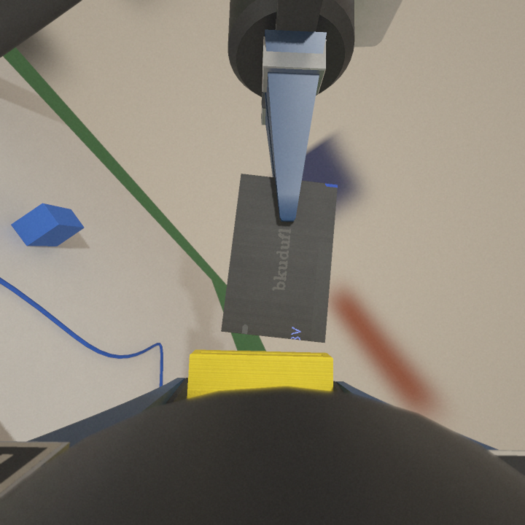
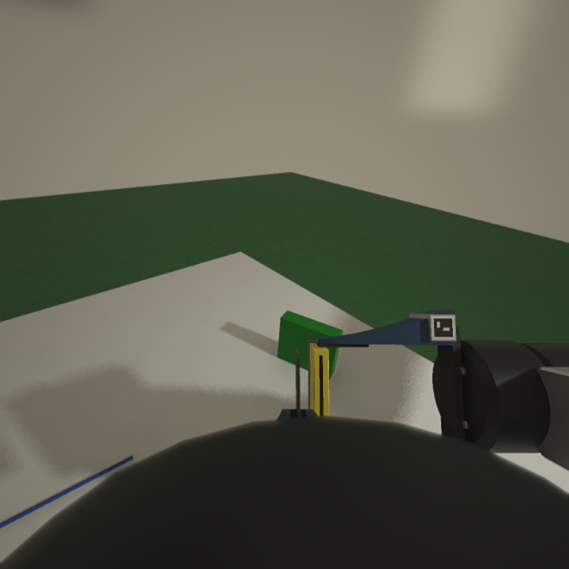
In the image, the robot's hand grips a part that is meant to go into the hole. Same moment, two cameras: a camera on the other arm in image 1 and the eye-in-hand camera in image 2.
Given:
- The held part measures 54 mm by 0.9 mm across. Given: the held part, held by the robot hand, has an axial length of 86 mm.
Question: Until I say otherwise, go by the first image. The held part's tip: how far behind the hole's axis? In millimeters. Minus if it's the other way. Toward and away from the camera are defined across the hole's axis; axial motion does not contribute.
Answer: 16.3

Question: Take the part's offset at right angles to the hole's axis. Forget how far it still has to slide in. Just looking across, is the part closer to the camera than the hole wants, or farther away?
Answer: farther away

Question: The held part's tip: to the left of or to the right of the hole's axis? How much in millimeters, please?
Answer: 5.4 mm right

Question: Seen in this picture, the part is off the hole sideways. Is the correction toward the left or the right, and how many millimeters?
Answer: Toward the left, 5.4 mm

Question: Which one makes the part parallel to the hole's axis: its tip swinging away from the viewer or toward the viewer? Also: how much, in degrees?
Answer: 1° away

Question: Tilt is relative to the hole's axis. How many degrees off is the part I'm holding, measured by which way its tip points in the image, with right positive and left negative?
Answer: -5°

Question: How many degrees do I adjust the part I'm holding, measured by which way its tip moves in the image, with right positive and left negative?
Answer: 5°
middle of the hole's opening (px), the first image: (261, 353)
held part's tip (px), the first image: (273, 337)
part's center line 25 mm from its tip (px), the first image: (278, 288)
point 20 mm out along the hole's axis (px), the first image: (262, 308)
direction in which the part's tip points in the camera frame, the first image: [-0.11, 0.99, -0.12]
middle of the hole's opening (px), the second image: (321, 399)
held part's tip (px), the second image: (296, 391)
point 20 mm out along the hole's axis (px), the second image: (325, 410)
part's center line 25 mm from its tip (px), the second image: (296, 400)
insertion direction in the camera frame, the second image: [0.02, 0.09, 1.00]
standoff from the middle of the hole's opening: 4.7 mm
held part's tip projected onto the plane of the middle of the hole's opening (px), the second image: (296, 389)
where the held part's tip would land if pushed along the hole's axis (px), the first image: (272, 346)

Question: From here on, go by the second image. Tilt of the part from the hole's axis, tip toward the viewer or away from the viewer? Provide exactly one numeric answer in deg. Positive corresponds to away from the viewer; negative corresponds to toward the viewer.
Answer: 5

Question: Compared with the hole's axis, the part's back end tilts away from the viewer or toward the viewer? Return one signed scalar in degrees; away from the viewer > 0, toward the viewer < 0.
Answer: -5
